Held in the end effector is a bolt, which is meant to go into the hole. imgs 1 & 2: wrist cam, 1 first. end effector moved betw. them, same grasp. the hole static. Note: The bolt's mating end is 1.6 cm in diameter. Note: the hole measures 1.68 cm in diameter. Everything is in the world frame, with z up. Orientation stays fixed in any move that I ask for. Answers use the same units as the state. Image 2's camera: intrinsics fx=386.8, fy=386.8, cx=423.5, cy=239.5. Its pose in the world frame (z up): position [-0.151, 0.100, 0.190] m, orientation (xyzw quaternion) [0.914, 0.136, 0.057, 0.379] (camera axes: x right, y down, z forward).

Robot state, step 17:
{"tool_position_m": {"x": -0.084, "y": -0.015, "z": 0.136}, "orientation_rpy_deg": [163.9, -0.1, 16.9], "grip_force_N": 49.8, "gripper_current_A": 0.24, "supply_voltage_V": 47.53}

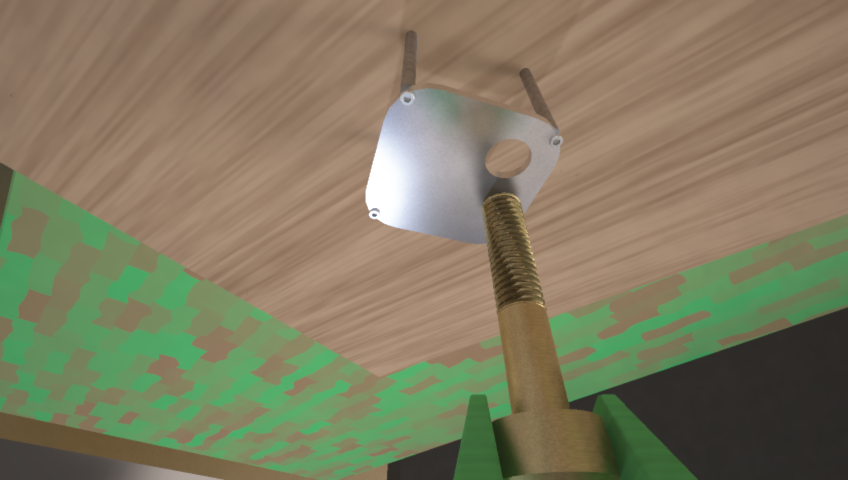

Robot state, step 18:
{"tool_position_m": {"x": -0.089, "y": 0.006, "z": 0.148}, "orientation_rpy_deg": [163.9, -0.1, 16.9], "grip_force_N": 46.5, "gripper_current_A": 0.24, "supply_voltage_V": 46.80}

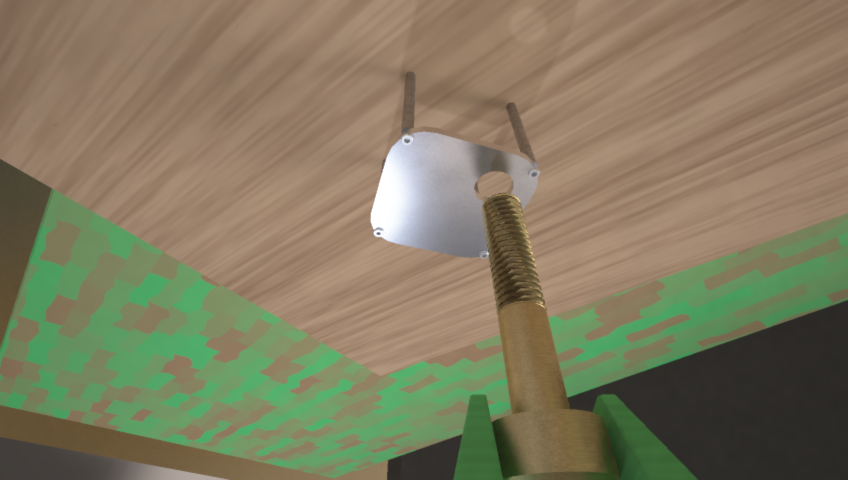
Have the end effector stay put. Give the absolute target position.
{"x": -0.089, "y": 0.006, "z": 0.148}
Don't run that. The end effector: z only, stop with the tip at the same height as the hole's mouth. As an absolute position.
{"x": -0.089, "y": 0.006, "z": 0.136}
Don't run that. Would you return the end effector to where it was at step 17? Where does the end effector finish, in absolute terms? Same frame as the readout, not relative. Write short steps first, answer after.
Now at {"x": -0.089, "y": 0.006, "z": 0.148}
Move by {"x": 0.005, "y": -0.021, "z": -0.012}
x: -0.089 + 0.005 = -0.084
y: 0.006 - 0.021 = -0.015
z: 0.148 - 0.012 = 0.136
Answer: {"x": -0.084, "y": -0.015, "z": 0.136}
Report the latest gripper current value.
0.24 A
